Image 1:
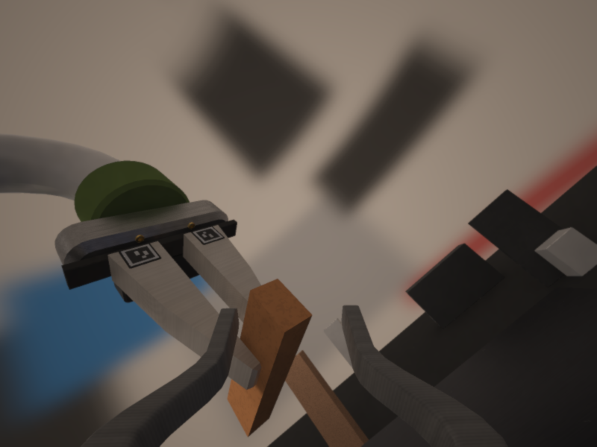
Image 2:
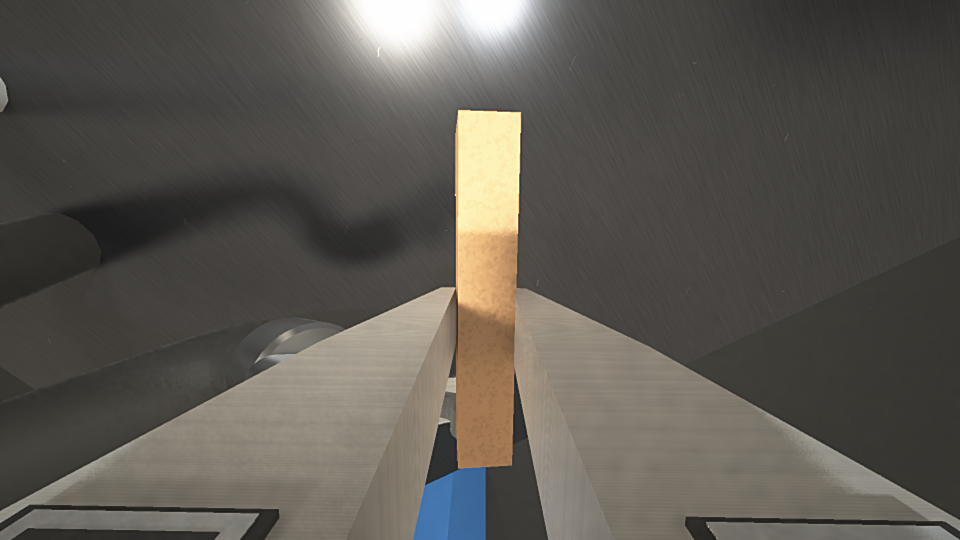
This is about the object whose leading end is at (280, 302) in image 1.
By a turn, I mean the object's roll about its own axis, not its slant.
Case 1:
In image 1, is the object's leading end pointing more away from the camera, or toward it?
Toward

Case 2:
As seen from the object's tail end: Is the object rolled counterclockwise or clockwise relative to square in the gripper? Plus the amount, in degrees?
Counterclockwise, 6.1°
